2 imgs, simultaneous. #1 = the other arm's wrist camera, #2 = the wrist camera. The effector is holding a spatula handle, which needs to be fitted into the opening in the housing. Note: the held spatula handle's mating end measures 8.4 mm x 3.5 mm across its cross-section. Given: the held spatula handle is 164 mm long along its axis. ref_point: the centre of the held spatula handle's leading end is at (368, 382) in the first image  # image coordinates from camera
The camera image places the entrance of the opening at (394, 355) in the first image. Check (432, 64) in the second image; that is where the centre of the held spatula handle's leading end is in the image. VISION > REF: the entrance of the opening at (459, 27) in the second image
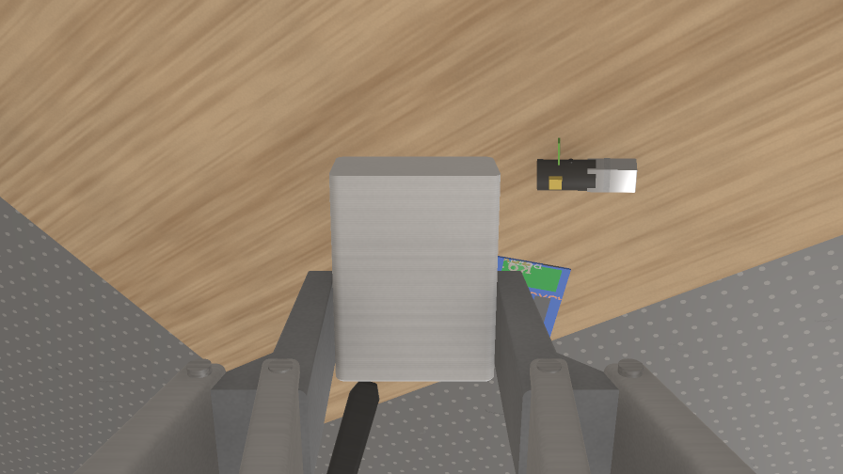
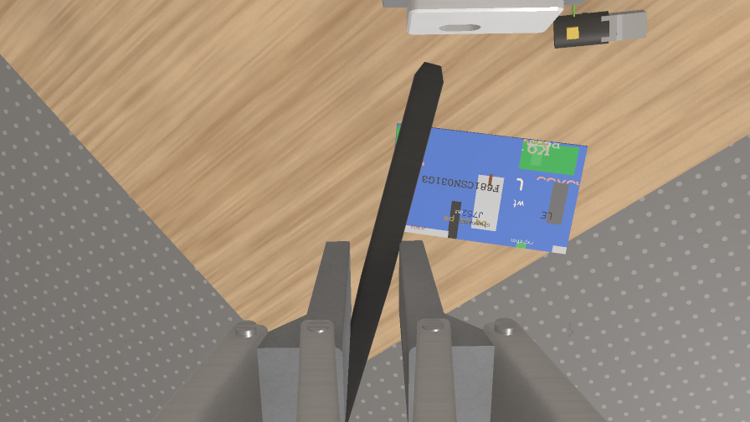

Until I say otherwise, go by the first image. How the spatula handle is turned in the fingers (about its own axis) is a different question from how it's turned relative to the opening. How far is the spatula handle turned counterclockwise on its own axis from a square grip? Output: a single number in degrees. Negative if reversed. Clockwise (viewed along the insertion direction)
0.0
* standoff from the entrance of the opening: 9.4 mm
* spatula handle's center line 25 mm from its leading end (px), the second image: (409, 151)
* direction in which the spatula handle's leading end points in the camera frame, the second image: [0.26, -0.97, 0.03]
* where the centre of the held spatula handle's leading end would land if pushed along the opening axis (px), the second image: (432, 31)
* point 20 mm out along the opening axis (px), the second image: (460, 100)
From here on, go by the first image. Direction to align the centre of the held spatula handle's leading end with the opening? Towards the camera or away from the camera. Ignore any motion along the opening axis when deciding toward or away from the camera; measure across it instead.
towards
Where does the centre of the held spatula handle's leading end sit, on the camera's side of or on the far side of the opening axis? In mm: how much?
3.0 mm to the far side
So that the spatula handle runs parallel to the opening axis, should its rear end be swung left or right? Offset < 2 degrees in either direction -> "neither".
right
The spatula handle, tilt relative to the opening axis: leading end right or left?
right
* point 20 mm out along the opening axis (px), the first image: (395, 422)
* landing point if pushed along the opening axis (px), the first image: (367, 351)
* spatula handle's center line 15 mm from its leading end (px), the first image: (354, 430)
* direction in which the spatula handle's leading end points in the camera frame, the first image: [0.27, -0.92, -0.28]
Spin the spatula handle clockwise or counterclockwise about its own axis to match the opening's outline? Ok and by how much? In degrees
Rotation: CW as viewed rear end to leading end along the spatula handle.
0.3 degrees counterclockwise
